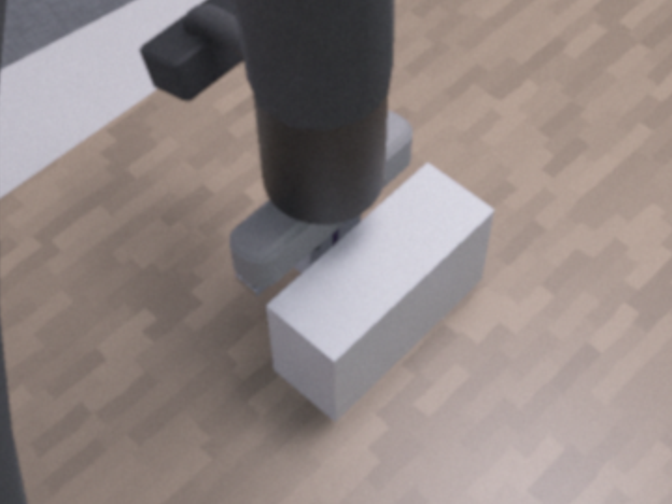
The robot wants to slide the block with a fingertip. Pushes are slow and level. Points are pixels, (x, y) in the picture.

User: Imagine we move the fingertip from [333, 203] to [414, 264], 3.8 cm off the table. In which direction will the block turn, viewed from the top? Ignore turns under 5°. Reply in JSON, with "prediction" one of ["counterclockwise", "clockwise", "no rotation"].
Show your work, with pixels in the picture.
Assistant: In the picture, it goes mostly right.
The center of mass is at [382, 291]. Projected to the push's height, it's at [382, 285].
The push's line passes above the center of mass.
Pushing right, above the center of mass, turns it clockwise.
Answer: {"prediction": "clockwise"}
